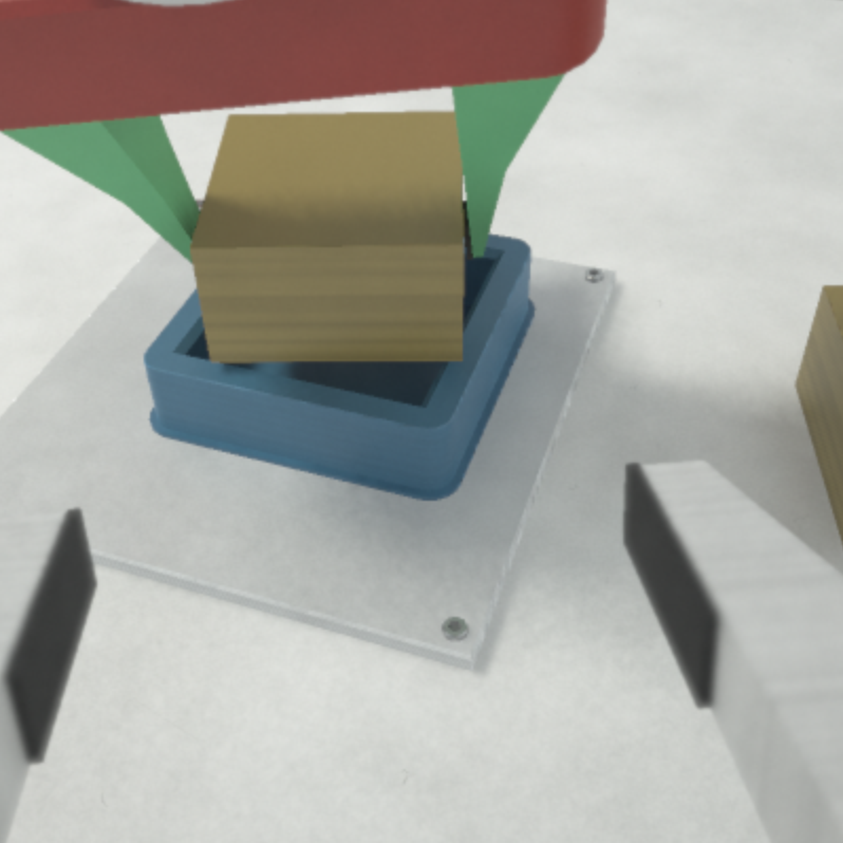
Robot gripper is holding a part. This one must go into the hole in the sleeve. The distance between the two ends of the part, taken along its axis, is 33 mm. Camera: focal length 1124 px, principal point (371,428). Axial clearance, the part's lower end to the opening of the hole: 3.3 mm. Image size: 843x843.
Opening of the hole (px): (345,299)
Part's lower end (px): (344,286)
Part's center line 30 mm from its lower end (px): (336,184)
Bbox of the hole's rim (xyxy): [183, 216, 495, 400]
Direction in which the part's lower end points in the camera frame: [0.04, 0.72, 0.69]
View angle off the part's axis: 54°
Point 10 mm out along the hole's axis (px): (343,267)
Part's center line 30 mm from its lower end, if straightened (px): (336,184)
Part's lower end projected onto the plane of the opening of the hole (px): (344,297)
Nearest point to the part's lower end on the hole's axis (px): (345,288)

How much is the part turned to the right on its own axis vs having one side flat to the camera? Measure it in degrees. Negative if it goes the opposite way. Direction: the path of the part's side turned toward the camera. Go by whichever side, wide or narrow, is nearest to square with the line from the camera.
-6

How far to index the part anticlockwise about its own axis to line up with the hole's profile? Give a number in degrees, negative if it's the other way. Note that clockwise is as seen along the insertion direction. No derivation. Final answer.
-18

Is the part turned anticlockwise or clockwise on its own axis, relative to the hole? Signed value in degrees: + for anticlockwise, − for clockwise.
18

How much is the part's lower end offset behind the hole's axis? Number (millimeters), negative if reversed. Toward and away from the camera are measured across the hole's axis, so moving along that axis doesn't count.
1

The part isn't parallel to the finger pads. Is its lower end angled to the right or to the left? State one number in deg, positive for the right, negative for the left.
-5

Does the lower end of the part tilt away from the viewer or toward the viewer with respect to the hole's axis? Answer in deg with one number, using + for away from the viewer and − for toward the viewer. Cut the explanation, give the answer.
0

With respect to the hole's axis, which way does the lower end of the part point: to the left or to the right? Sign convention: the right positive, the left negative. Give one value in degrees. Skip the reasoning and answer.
0
